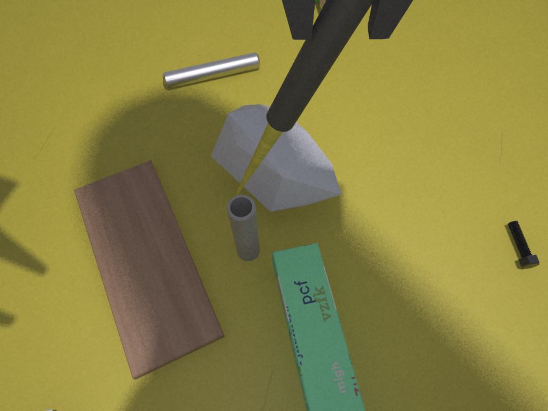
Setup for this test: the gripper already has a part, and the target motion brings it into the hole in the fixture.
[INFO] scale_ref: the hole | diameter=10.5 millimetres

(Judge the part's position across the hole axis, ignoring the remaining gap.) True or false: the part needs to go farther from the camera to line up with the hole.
True
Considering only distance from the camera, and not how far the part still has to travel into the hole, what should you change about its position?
Move it farther from the camera
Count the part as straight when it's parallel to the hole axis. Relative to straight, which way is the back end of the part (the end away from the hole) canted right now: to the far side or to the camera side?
Camera side
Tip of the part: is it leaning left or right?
Left.
